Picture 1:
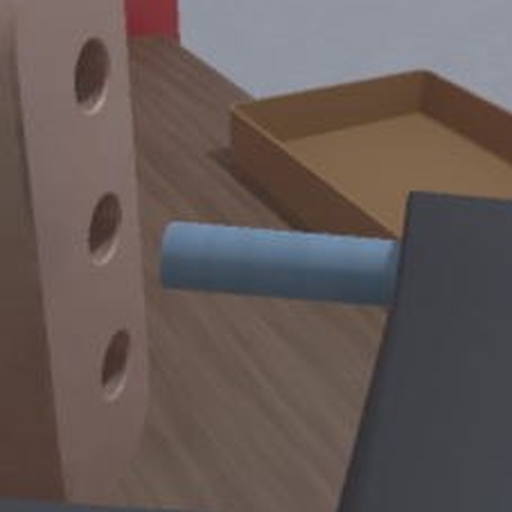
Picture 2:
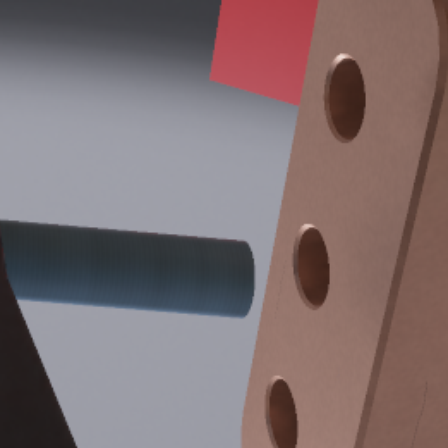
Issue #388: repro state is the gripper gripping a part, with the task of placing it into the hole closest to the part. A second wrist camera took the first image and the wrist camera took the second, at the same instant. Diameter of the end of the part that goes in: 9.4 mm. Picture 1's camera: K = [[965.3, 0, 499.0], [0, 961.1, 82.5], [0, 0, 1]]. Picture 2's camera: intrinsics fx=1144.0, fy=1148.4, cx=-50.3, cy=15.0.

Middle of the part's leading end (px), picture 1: x=168, y=255
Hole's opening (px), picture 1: x=105, y=228
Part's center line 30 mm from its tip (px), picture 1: x=380, y=273
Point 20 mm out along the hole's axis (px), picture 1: x=241, y=239
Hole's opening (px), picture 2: x=310, y=266
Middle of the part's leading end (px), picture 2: x=242, y=279
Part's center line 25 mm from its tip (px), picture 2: x=43, y=262
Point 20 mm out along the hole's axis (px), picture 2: x=160, y=267
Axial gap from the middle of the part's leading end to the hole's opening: 10.9 mm
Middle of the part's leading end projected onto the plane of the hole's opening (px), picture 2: x=325, y=278
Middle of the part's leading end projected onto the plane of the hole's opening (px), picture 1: x=92, y=248
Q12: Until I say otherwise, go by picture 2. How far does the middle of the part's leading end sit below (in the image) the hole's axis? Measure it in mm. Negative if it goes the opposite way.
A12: 1.5
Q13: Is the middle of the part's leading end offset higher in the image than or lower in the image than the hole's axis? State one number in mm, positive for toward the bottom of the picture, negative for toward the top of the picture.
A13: 1.5
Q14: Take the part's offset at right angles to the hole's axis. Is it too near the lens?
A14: Yes
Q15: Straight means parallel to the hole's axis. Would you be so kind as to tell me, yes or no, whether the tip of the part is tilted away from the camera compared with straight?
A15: No
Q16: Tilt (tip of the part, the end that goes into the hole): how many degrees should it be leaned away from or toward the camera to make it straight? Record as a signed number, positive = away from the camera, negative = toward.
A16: 3°
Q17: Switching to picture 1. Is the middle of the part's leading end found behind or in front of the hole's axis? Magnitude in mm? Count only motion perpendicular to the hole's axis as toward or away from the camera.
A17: In front, 3.2 mm
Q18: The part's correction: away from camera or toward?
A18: Away from the camera.
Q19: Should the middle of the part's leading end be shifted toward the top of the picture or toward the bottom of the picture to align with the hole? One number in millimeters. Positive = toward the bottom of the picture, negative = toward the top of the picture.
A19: -3.1
